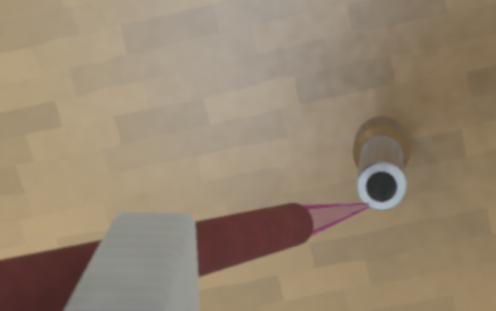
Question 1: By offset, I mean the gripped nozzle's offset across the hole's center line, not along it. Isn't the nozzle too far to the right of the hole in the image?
No

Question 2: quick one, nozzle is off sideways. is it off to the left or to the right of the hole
to the left

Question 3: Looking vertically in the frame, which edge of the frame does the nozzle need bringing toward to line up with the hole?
The top edge

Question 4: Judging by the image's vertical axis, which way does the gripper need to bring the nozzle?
Up

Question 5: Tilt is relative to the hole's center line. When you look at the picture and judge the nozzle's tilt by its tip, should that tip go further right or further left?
The tip should go further left.

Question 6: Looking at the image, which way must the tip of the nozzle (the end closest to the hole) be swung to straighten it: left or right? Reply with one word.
left

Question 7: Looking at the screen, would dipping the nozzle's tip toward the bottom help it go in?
No
